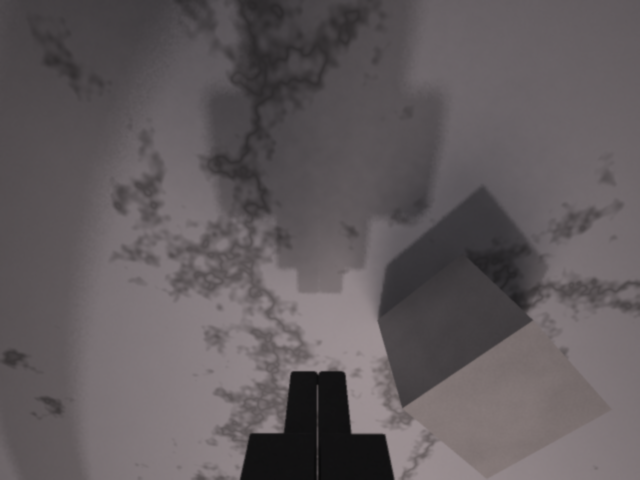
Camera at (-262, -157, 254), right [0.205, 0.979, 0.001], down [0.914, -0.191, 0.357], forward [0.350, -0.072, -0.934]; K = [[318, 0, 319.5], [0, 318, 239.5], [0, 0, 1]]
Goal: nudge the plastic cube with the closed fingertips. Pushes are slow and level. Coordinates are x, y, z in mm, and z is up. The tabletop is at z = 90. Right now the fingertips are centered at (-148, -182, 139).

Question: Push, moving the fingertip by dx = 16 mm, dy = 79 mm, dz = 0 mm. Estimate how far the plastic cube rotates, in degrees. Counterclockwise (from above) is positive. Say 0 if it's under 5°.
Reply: 0
